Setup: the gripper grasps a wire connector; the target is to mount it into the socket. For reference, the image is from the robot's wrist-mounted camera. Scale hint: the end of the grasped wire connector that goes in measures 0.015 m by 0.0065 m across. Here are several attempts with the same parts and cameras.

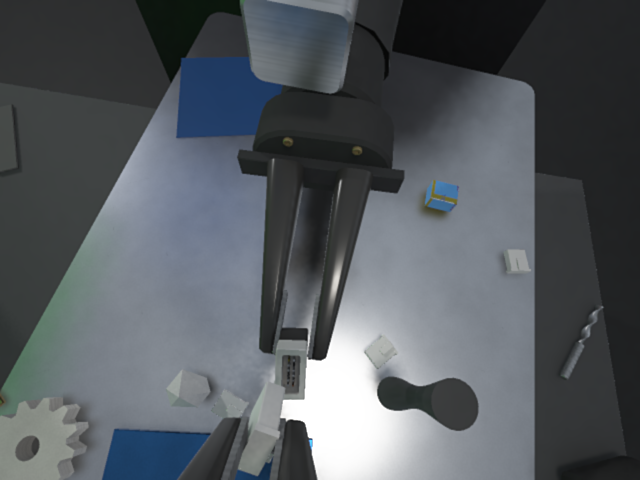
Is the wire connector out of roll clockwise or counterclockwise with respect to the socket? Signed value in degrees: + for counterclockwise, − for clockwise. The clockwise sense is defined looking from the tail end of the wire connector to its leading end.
-21.5
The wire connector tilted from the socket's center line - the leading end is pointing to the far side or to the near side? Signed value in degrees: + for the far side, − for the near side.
-15.8
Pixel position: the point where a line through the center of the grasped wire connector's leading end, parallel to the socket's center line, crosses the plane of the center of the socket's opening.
(274, 374)

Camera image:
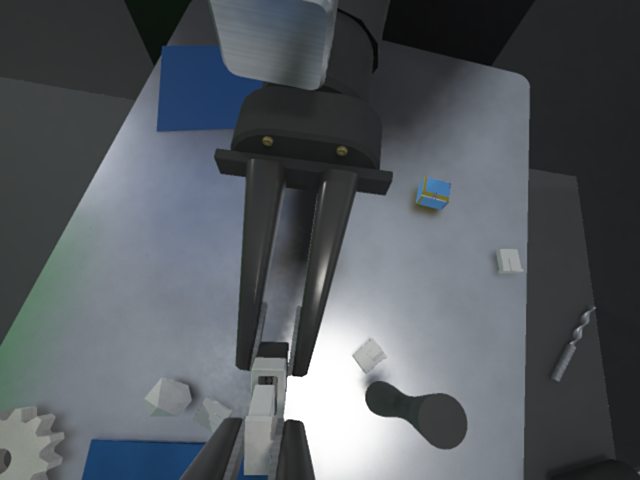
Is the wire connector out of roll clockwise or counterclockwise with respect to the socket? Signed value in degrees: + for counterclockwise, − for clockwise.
0.0
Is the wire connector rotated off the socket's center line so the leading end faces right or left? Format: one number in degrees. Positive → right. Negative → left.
-1.6
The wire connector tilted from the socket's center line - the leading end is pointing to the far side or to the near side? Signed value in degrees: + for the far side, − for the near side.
-1.6
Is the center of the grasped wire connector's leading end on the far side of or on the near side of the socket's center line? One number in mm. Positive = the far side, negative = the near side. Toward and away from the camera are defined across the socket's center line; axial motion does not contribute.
-1.7
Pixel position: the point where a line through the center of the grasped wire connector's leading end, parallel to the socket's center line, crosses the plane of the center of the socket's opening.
(267, 391)

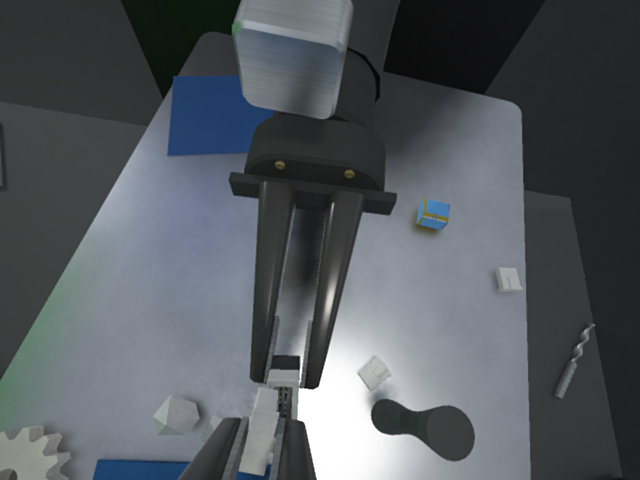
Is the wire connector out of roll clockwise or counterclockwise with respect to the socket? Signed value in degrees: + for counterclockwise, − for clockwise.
-11.9
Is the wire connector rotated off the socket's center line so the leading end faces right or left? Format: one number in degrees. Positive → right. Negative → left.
-2.7
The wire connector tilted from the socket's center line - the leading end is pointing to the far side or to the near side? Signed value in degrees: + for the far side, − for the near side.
+5.2
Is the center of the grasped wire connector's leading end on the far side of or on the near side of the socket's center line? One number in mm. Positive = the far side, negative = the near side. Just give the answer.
-4.6
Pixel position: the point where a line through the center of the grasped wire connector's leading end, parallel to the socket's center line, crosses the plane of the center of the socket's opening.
(267, 392)

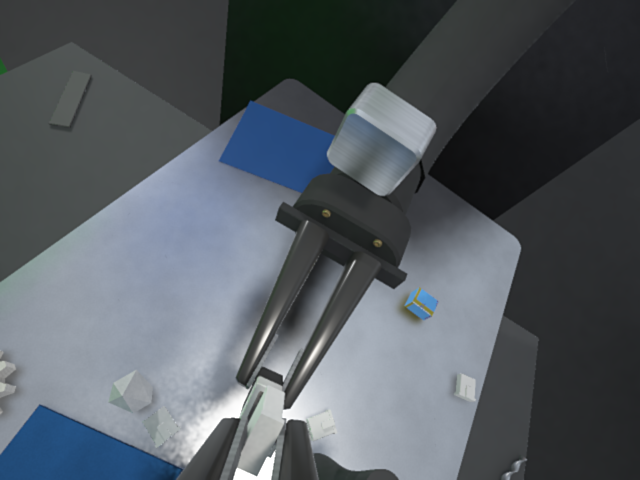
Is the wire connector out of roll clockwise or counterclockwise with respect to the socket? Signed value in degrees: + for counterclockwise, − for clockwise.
-0.9
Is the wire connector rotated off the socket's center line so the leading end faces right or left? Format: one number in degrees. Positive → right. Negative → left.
+1.5
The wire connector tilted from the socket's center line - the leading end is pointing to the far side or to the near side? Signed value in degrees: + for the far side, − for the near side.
-6.7
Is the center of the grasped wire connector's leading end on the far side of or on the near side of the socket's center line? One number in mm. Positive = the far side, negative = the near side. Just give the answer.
-13.7
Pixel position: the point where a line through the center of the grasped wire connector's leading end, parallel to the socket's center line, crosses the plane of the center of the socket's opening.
(271, 378)

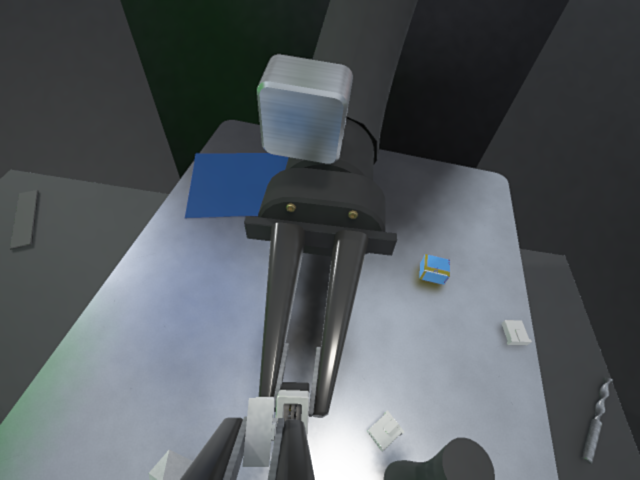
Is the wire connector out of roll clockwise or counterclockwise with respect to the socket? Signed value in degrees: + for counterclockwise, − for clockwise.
0.0
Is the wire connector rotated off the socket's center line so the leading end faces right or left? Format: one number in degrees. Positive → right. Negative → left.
-0.7
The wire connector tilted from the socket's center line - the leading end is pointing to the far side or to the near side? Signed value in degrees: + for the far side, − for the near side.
+10.8
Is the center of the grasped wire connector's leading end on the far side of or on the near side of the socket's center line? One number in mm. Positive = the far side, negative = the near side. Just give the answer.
-2.9
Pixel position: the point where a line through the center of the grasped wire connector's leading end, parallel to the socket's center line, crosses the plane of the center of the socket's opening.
(267, 410)

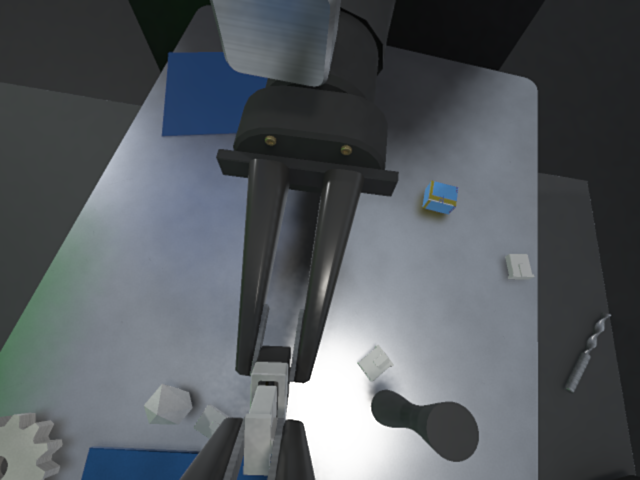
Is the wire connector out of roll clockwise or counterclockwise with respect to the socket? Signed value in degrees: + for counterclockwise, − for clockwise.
0.0
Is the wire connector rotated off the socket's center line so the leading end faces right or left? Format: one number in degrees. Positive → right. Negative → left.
0.0
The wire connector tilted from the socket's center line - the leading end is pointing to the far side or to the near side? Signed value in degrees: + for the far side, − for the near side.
0.0
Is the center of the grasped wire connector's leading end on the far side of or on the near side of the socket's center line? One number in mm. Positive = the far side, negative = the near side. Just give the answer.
0.0
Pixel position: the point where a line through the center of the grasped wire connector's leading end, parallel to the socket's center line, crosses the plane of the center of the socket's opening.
(267, 402)

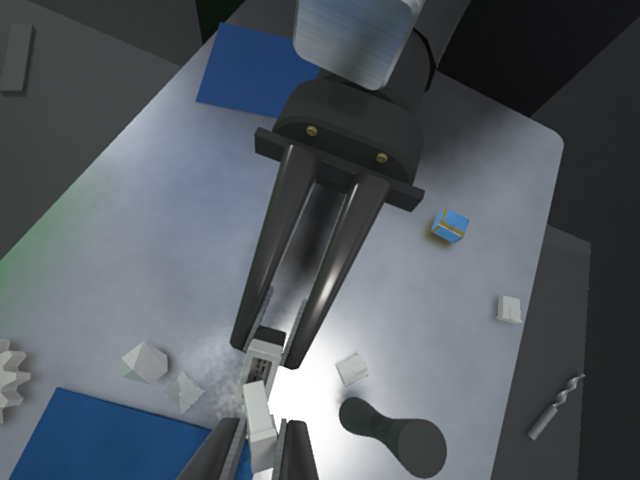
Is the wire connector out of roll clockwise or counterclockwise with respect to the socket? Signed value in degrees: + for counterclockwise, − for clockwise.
+16.4
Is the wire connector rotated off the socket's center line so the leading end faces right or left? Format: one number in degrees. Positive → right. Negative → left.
-25.0
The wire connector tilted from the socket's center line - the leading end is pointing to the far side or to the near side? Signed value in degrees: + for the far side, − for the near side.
-20.0
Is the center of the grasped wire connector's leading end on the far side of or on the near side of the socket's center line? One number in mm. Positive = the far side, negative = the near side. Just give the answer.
+2.1
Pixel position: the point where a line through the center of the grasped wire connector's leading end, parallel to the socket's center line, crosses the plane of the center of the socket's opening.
(256, 386)

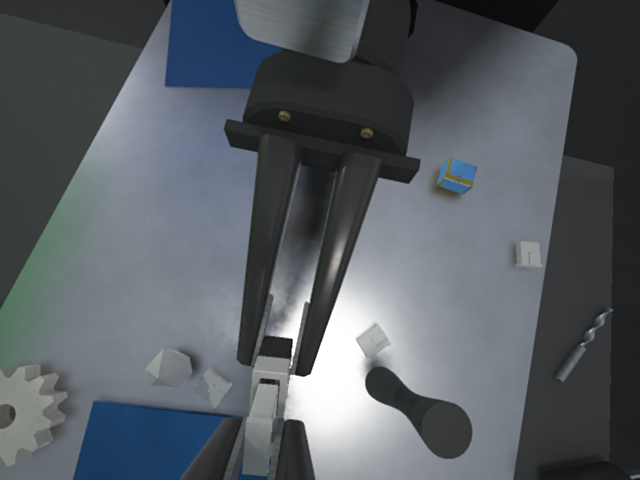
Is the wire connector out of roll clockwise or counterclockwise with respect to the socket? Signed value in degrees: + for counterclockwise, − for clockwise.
+0.6
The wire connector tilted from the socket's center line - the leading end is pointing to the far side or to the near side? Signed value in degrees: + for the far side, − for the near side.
+2.7
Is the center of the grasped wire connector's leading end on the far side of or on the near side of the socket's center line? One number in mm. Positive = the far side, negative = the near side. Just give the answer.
0.0
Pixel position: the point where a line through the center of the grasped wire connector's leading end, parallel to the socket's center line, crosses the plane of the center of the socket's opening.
(268, 398)
